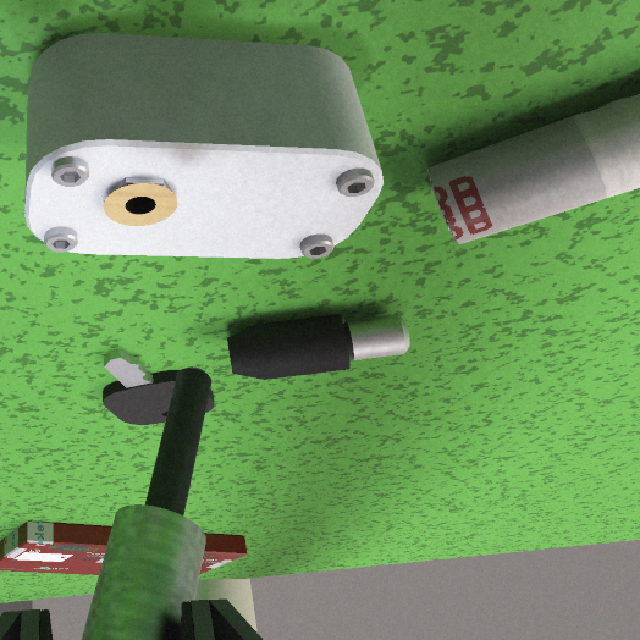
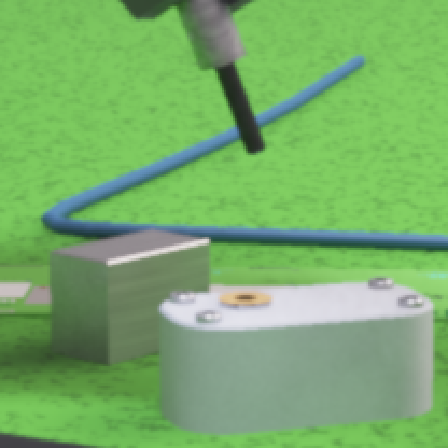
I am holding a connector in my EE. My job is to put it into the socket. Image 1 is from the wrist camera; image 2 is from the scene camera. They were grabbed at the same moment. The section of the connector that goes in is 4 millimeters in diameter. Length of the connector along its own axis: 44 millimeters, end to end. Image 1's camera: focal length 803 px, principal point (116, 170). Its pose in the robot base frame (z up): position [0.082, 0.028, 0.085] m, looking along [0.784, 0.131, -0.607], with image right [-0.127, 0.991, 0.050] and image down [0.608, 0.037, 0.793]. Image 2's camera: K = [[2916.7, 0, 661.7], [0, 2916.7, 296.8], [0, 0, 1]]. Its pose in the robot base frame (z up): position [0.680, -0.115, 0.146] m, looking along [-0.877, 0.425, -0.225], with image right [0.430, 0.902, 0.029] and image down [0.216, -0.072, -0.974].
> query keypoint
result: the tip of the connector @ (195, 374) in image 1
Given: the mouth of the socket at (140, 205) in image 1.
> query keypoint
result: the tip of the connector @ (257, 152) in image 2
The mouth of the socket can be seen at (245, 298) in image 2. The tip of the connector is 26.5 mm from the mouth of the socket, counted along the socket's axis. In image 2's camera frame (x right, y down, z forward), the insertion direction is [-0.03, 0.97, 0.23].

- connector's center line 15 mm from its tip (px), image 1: (166, 499)
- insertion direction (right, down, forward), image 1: [-0.05, -0.79, 0.61]
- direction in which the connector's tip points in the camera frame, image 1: [0.26, -0.67, 0.70]
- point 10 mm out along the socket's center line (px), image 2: (245, 245)
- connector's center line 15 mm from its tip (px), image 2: (228, 77)
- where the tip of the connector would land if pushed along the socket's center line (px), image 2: (257, 291)
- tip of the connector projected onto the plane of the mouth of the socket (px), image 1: (173, 186)
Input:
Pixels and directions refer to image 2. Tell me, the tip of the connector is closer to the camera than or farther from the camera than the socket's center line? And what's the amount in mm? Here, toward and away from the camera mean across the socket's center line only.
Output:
5 mm farther
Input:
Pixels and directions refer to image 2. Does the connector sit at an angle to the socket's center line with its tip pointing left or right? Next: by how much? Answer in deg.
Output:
20 deg right
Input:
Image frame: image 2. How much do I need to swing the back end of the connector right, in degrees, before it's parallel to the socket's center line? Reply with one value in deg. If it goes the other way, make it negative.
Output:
20
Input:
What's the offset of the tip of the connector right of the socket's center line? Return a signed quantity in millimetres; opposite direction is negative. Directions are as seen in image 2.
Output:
2
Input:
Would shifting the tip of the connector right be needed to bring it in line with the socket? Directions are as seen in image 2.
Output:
no
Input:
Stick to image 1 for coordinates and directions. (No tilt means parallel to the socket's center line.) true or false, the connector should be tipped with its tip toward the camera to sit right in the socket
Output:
true
